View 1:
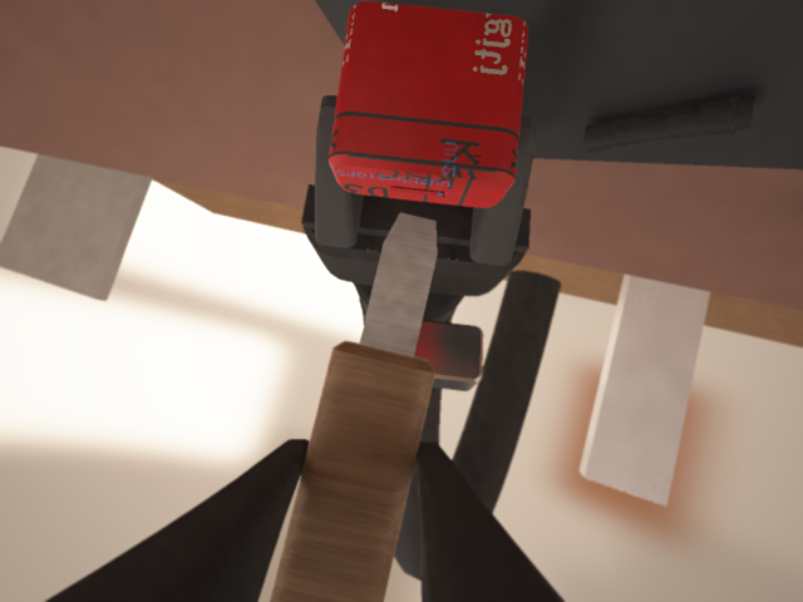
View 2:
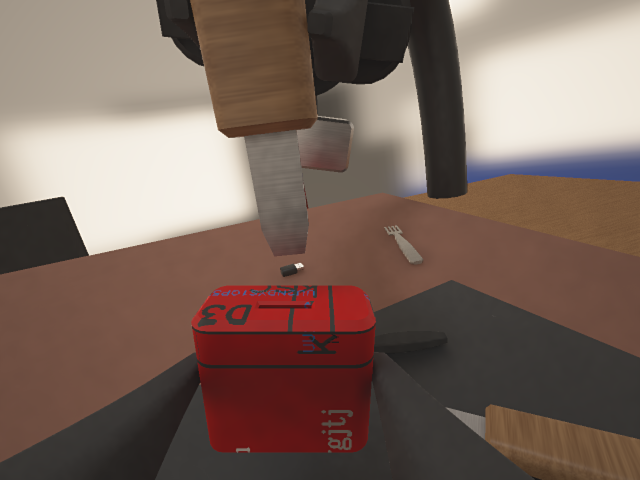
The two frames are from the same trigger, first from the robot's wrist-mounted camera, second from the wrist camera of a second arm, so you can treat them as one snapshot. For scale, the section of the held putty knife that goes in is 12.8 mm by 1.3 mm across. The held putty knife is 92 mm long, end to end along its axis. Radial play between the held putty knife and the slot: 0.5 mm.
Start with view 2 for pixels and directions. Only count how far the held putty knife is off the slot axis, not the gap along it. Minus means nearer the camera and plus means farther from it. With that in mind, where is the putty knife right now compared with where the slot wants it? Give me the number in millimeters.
+9.6 mm
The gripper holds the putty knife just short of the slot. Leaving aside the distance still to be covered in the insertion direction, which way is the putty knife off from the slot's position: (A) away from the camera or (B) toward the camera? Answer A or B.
A
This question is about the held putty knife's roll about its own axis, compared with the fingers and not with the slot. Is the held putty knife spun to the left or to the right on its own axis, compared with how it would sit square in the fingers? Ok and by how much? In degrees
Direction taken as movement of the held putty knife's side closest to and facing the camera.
Left, 1.6 degrees
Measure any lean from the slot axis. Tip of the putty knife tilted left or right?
Right
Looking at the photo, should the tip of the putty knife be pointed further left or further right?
It should be pointed further left.
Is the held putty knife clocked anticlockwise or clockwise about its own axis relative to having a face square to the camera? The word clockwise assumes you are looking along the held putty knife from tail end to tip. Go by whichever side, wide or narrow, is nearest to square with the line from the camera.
Clockwise
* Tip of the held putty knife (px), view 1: (418, 217)
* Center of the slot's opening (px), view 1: (418, 191)
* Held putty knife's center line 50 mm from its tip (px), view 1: (368, 427)
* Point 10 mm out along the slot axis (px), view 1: (414, 228)
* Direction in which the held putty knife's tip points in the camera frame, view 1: [0.23, -0.97, 0.08]
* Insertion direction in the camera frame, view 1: [0.12, -0.99, 0.09]
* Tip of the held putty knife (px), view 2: (289, 254)
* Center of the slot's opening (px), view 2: (285, 304)
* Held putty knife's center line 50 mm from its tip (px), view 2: (257, 49)
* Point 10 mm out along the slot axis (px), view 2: (283, 269)
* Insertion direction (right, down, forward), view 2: [0.00, 0.95, 0.32]
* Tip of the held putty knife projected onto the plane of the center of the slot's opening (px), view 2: (290, 287)
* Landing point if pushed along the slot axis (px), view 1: (422, 176)
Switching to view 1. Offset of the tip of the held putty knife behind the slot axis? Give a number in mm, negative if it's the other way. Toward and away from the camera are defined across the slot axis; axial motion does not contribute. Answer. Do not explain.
-9.8
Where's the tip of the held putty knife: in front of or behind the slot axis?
In front
